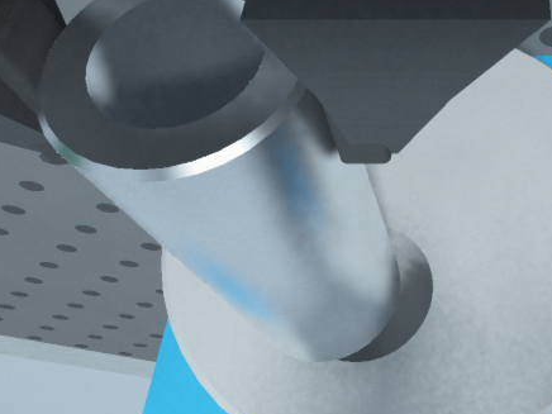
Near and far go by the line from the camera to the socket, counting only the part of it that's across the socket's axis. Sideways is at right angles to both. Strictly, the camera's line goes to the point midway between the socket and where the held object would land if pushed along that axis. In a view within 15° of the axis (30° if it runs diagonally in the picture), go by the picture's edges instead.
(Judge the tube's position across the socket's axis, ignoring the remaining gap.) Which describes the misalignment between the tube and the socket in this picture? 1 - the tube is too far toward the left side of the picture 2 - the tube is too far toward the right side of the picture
1
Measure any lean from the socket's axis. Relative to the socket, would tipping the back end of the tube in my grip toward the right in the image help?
Yes
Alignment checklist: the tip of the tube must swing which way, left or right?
left
